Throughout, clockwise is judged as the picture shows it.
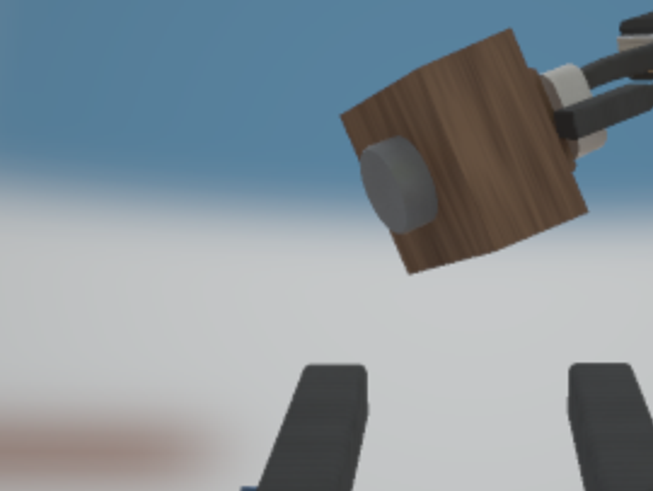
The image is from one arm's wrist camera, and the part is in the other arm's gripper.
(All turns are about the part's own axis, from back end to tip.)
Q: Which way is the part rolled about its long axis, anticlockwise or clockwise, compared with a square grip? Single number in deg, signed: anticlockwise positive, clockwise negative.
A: +17
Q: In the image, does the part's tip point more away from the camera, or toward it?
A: toward
